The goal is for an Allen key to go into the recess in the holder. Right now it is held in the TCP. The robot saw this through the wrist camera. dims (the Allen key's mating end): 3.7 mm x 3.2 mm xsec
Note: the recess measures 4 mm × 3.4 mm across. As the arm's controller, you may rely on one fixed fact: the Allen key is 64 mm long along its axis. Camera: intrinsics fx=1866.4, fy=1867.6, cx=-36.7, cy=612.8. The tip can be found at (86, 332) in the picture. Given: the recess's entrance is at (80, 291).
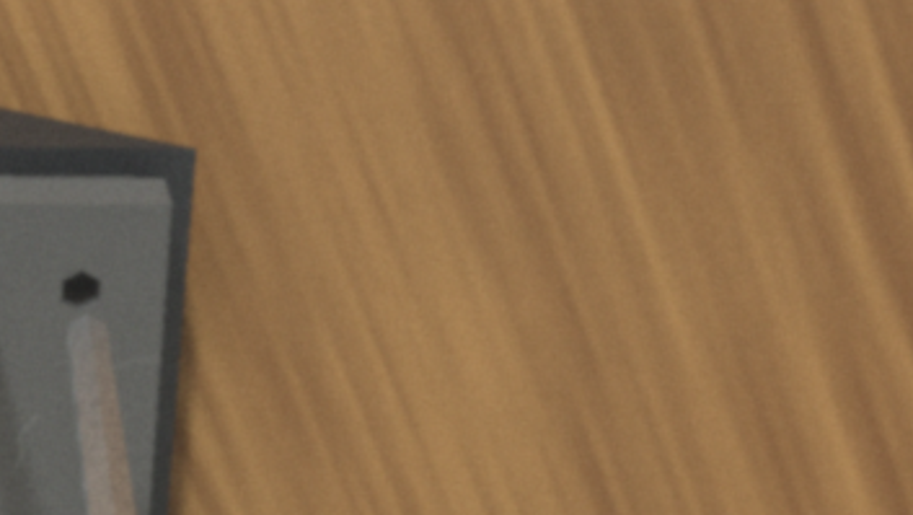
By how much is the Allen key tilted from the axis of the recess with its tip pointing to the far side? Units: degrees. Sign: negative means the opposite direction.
0
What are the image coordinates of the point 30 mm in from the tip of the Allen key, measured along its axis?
(108, 499)
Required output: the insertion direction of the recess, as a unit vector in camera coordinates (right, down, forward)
[0.00, -0.53, 0.85]
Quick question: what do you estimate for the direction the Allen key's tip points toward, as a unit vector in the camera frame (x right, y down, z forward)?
[0.00, -0.53, 0.85]
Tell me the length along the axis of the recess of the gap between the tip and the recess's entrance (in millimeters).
9.3 mm
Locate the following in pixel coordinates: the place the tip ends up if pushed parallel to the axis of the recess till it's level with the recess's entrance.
(80, 291)
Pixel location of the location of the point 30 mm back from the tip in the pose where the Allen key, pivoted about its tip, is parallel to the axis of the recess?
(111, 500)
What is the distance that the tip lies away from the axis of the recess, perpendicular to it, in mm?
0.0 mm
